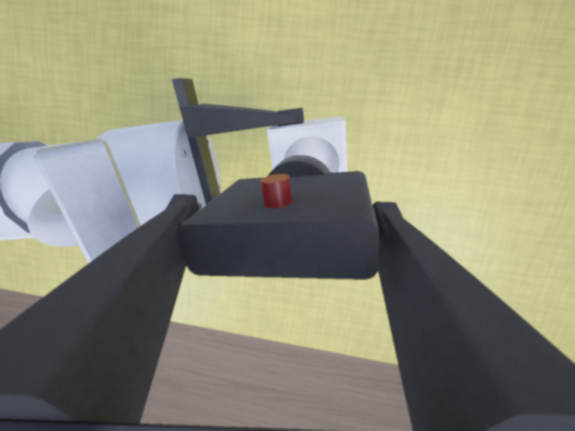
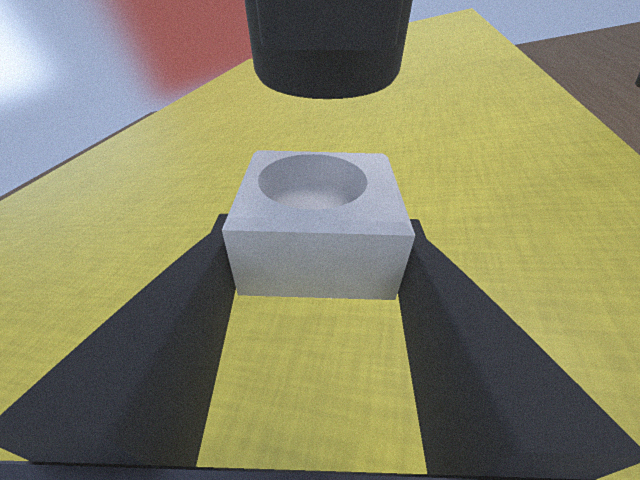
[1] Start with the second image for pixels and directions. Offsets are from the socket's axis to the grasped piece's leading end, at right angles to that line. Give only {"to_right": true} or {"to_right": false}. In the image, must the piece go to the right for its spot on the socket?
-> {"to_right": false}
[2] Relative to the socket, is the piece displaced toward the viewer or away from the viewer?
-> Toward the viewer
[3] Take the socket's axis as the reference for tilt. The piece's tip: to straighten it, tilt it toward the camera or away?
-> Toward, by 5.5°.
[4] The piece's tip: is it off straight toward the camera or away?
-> Away, by 5.5°.
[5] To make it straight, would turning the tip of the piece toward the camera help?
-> Yes
